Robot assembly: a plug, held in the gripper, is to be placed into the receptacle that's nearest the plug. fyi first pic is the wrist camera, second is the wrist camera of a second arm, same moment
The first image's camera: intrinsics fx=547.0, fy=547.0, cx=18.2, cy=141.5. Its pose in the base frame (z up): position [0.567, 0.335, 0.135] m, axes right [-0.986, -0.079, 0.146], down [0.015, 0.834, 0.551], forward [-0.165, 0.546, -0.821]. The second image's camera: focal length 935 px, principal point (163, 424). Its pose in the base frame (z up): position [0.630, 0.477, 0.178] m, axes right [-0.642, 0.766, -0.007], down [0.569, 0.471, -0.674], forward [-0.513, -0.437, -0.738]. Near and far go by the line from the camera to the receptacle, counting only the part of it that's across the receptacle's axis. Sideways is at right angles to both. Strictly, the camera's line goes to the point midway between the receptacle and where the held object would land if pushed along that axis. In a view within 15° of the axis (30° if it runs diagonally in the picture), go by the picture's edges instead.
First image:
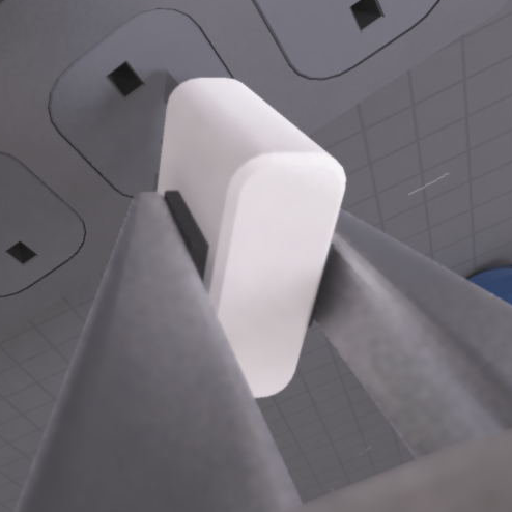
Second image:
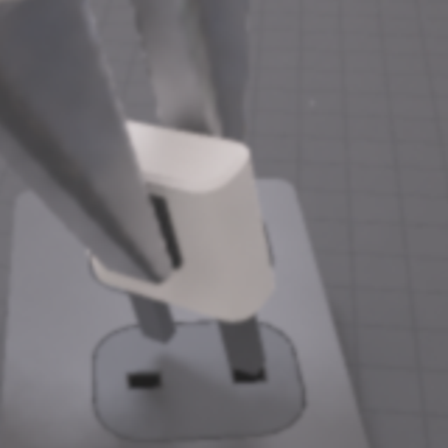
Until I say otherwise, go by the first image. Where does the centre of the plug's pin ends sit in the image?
(168, 137)
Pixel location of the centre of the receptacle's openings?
(152, 114)
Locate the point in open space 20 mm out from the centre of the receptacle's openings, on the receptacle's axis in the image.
(191, 170)
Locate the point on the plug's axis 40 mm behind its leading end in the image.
(242, 254)
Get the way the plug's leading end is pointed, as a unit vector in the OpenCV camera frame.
[0.00, -0.40, 0.91]
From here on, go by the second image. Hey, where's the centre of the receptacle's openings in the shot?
(197, 377)
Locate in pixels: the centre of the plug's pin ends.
(202, 350)
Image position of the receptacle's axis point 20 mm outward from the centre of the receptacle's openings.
(198, 303)
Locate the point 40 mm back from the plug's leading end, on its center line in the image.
(155, 187)
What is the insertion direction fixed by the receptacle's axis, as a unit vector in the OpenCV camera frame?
[0.01, 0.67, 0.74]
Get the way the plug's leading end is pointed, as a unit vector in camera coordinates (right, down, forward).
[0.23, 0.64, 0.73]
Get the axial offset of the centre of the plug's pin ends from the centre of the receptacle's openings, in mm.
7.7 mm
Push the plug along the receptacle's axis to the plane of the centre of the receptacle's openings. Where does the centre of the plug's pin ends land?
(201, 377)
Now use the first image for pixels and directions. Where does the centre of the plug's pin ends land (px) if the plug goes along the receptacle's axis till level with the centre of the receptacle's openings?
(155, 117)
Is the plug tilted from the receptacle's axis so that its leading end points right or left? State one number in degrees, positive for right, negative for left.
1
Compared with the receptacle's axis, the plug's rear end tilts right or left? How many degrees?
left, 1°
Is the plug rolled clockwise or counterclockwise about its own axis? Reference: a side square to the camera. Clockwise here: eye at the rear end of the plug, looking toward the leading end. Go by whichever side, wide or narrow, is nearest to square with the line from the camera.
clockwise
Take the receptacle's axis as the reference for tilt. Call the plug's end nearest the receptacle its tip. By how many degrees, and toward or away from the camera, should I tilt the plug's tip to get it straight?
13 degrees, toward the camera.
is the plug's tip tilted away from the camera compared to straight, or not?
yes
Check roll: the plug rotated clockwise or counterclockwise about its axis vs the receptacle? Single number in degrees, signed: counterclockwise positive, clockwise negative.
-40
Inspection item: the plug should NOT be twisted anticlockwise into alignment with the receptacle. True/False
False
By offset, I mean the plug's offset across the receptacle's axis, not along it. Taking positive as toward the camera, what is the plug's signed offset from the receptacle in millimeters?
-1.0 mm
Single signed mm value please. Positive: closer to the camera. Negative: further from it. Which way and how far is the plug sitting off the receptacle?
-1.0
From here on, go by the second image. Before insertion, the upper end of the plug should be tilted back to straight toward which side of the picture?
Right
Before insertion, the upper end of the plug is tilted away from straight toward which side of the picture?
Left
